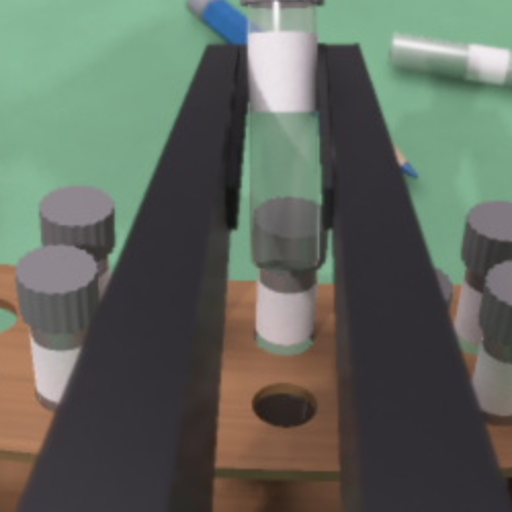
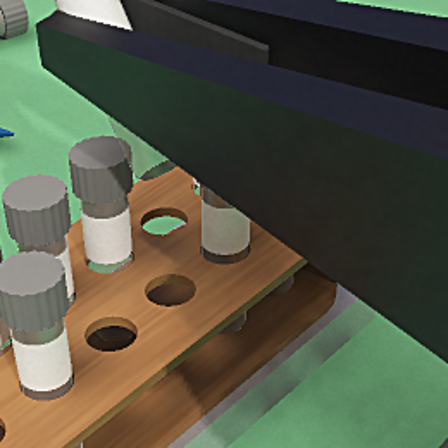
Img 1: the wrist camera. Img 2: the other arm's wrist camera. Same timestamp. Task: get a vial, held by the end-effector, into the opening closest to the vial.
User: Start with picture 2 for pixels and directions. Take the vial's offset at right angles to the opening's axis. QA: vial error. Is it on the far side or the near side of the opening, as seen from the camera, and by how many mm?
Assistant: Near side, 1.3 mm

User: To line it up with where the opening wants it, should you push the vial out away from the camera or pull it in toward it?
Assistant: Push out

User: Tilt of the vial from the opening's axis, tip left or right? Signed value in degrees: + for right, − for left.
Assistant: 21.7

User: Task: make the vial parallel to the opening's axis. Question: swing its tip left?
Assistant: Yes

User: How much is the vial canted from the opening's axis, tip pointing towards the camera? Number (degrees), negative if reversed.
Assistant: 17.3

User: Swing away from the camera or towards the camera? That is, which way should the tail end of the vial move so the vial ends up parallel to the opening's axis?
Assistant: Towards

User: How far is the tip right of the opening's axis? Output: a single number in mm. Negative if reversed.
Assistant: -0.8

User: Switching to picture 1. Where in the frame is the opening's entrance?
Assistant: (284, 404)

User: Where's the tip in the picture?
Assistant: (285, 264)

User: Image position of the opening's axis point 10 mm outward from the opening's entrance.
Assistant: (287, 363)

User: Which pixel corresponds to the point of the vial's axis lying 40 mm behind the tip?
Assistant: (282, 7)

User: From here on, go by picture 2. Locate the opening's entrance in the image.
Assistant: (170, 290)

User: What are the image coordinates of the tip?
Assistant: (161, 168)

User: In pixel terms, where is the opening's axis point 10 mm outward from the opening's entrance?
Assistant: (169, 252)

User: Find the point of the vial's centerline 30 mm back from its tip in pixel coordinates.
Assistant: (94, 18)

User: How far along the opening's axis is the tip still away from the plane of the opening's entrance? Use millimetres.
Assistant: 30.9 mm

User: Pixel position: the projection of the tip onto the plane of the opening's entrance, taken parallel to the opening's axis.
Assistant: (166, 293)

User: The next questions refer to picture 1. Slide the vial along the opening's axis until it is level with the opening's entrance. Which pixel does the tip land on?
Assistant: (276, 405)
